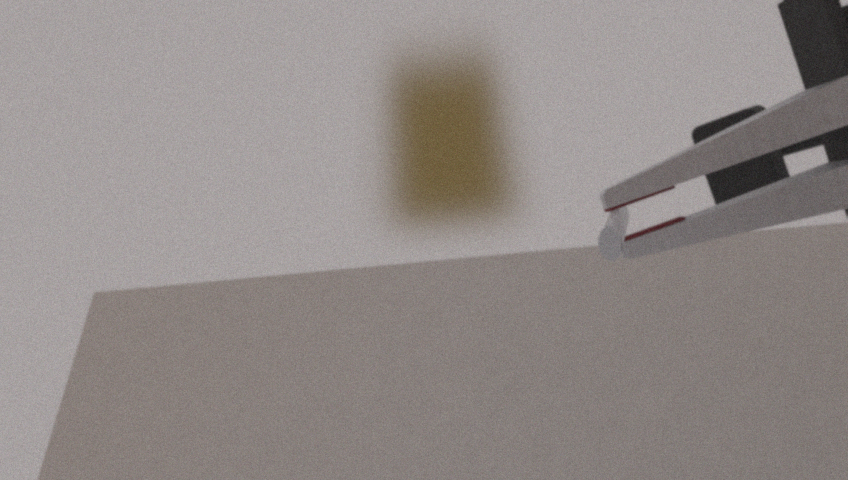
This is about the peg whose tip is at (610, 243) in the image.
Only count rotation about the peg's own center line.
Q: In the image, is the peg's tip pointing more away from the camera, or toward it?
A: Toward

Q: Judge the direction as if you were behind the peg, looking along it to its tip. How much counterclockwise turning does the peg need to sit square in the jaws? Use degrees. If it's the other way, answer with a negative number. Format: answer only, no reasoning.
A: -13
